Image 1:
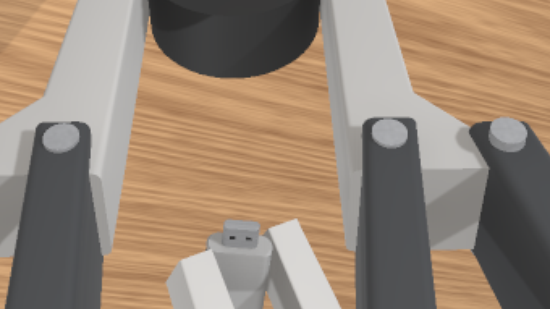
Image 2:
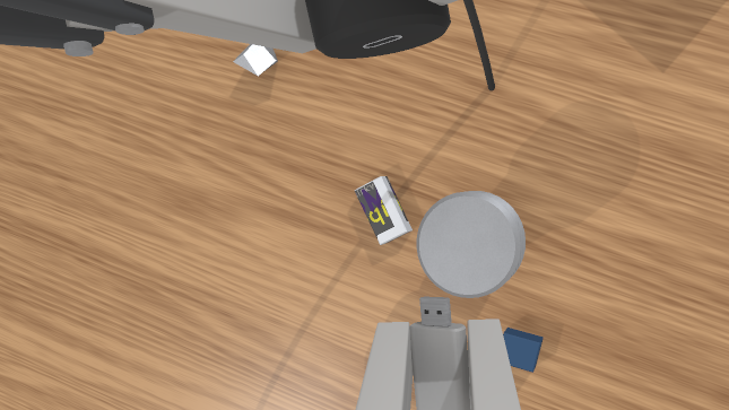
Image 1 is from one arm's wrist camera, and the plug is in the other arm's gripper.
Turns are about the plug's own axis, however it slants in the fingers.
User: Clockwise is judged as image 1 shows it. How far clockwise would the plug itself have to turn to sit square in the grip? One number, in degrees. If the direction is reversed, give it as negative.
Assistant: -29
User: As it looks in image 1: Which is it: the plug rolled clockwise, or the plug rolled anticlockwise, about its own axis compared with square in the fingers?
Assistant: clockwise
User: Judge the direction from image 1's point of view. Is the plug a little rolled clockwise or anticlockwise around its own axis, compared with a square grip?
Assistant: clockwise
